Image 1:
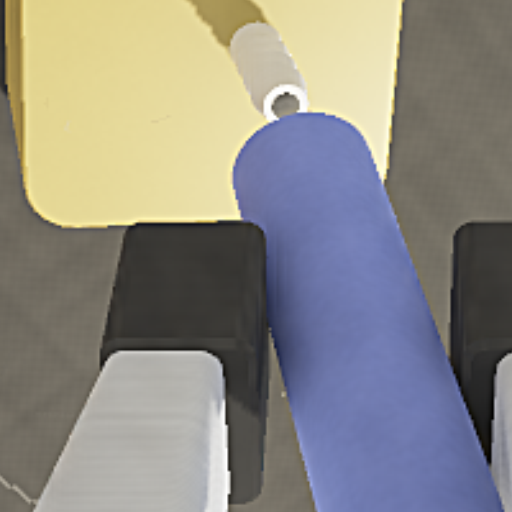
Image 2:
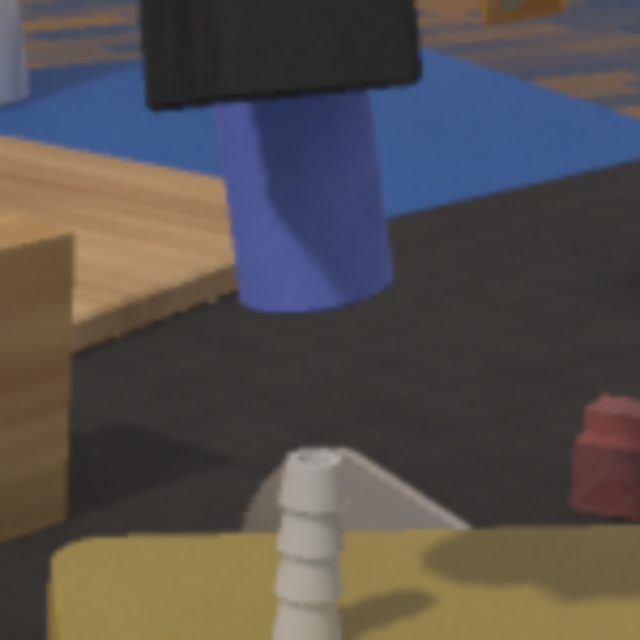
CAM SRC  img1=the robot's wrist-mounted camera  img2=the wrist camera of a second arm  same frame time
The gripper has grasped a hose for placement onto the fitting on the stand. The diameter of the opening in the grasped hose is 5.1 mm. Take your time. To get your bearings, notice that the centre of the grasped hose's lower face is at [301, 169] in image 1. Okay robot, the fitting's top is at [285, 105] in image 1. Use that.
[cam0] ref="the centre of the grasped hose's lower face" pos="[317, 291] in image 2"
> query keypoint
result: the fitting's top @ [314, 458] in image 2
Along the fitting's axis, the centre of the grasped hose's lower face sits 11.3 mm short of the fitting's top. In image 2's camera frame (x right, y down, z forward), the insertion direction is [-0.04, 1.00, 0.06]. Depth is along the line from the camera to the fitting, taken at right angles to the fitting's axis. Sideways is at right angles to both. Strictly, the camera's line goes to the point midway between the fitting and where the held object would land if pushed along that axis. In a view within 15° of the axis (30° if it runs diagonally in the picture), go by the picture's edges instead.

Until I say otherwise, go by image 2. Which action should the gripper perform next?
Tilt the hose's tail end 10° right, pivoting on its leading end. Shift the hose 1.1 mm towards the camera. Then slide it straight on.
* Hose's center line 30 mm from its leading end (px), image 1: [390, 451]
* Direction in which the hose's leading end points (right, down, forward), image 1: [-0.20, -0.62, 0.76]
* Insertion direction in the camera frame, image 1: [-0.23, -0.48, 0.85]
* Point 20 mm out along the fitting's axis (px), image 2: [326, 171]
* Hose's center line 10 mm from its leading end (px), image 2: [298, 148]
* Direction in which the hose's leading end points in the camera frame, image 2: [0.12, 0.99, 0.07]
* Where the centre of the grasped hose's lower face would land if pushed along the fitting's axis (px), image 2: [310, 453]
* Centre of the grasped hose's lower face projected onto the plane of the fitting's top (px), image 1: [271, 107]
